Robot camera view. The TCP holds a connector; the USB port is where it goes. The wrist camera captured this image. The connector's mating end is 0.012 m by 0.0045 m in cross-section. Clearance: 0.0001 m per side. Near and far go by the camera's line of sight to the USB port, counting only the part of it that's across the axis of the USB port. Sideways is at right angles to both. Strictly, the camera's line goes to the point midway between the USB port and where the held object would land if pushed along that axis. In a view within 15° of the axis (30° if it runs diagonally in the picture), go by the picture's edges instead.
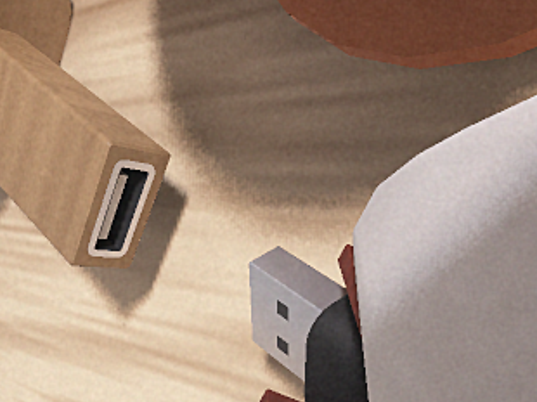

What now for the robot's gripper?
Tilt the connector's back end 4.4 deg down in the image and 2.4 deg away from the camera, pivoting on its tip. Turn it 30.7 deg clockwise, as seen from its back end. Move the connector 4.3 mm down in the image and 0.6 mm toward the camera. Then slide it straight in.

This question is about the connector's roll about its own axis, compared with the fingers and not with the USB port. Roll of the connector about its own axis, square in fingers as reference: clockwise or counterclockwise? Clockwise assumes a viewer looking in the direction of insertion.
counterclockwise
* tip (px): (264, 294)
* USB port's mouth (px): (120, 211)
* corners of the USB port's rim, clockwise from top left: (120, 166), (149, 171), (121, 251), (93, 249)
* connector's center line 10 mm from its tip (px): (325, 338)
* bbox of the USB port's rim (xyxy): [93, 166, 149, 251]
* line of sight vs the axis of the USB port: 42.4 deg
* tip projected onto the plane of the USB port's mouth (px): (143, 189)
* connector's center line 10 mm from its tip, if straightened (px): (321, 345)
